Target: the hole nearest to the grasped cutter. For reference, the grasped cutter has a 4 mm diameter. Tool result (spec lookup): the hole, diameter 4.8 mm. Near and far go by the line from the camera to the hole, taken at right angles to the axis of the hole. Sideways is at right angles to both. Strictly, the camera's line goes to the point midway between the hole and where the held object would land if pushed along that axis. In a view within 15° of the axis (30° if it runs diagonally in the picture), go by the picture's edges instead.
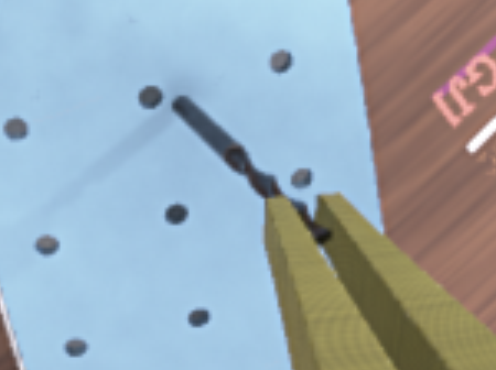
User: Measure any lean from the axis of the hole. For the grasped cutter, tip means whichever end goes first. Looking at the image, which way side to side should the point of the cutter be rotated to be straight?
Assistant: Right
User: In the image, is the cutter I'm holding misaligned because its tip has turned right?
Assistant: No
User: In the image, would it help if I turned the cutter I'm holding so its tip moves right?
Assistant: Yes
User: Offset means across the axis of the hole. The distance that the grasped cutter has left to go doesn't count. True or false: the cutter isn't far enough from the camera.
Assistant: False
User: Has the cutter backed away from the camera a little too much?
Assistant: Yes
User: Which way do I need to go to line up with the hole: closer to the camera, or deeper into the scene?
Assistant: Closer to the camera.
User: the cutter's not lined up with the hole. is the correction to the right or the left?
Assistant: to the left
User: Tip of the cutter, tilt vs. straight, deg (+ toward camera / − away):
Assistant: 6.4°
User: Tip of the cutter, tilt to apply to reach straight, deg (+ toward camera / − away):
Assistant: -6.4°
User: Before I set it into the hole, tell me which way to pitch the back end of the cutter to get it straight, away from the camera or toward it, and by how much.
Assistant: Toward the camera by 6.4°
